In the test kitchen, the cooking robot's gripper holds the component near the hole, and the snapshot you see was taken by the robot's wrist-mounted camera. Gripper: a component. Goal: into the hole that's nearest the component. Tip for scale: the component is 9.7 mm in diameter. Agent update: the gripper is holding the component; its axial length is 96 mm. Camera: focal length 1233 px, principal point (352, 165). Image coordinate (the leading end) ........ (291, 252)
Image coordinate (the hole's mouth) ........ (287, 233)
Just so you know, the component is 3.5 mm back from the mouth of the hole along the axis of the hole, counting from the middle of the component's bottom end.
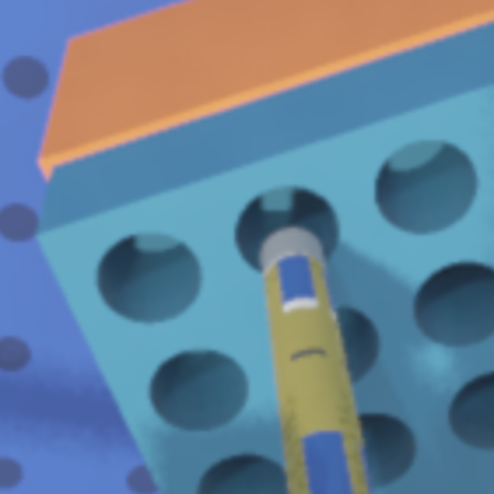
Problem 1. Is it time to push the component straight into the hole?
Yes. It's lined up and straight, so push it straight in.
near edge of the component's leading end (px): (287, 231)
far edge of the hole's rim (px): (294, 278)
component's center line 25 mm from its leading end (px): (305, 337)
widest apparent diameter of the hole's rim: 105 px
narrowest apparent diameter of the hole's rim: 92 px
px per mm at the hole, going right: 6.2
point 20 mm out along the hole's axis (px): (298, 297)
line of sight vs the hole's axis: 28.5 degrees
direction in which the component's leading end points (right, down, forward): [-0.12, -0.42, 0.90]
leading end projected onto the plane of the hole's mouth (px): (289, 242)
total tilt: 0.3 degrees
